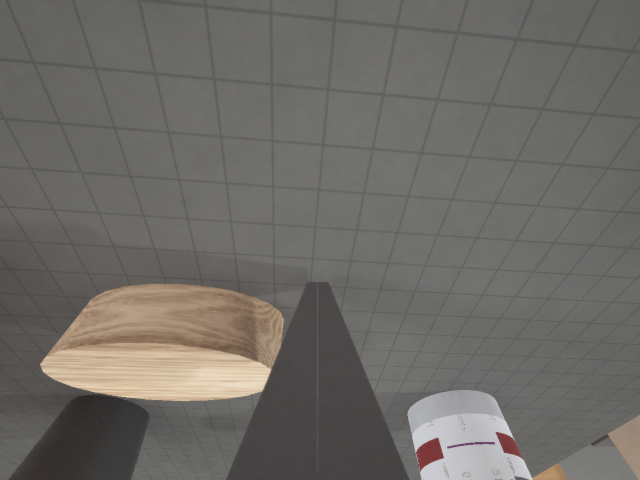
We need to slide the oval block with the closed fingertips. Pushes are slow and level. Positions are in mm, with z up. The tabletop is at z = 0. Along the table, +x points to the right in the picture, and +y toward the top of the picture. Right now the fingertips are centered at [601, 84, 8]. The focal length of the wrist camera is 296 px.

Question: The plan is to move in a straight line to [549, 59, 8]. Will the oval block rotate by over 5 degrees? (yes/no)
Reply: yes

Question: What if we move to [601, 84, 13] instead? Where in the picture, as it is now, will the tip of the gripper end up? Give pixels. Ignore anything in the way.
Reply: [317, 300]

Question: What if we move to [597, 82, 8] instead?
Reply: [310, 294]
